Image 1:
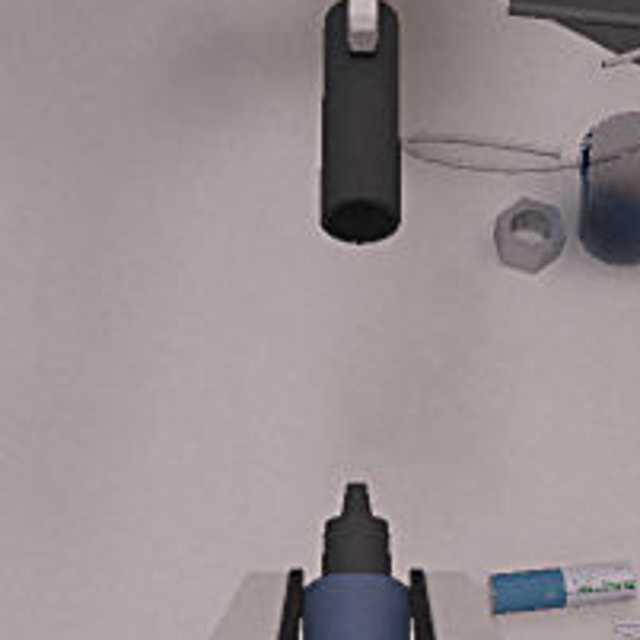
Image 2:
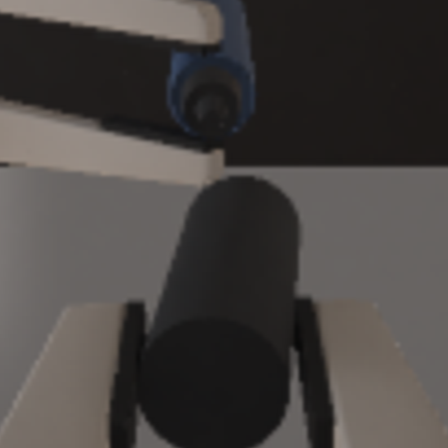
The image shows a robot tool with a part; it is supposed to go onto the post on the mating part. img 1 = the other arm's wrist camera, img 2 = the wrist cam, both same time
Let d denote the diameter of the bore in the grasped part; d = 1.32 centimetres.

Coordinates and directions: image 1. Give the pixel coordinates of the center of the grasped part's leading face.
(360, 222)

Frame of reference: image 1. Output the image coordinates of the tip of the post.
(356, 486)

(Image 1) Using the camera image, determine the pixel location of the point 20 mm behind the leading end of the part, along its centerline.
(360, 141)

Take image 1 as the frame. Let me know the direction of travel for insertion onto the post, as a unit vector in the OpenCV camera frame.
[0.00, 0.91, -0.41]

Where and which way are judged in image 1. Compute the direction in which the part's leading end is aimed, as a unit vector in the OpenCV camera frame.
[-0.01, 0.94, -0.33]

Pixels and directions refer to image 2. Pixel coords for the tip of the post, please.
(211, 119)

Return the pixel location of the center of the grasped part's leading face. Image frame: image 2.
(242, 230)

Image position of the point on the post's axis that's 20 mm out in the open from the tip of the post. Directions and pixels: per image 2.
(212, 148)

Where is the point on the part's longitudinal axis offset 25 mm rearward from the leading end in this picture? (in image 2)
(230, 296)

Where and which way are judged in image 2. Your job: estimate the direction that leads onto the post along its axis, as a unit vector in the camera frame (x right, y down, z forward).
[-0.02, -0.30, 0.95]

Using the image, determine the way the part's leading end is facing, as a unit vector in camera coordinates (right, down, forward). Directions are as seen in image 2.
[0.07, -0.31, 0.95]

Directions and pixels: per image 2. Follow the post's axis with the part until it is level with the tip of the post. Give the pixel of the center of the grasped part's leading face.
(235, 123)

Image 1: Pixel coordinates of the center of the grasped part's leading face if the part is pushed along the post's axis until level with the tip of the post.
(361, 496)

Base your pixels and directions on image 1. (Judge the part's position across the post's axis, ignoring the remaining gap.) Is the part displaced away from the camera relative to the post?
Yes

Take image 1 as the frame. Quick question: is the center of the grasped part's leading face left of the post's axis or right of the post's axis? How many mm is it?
Right, 1 mm

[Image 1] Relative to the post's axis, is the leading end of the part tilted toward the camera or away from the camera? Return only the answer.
Away

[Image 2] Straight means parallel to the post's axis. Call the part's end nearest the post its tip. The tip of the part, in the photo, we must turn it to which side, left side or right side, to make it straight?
left

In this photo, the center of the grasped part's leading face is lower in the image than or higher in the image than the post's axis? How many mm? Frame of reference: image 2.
Lower, 1 mm

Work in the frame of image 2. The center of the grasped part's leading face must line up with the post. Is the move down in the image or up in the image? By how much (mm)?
Up, 1 mm
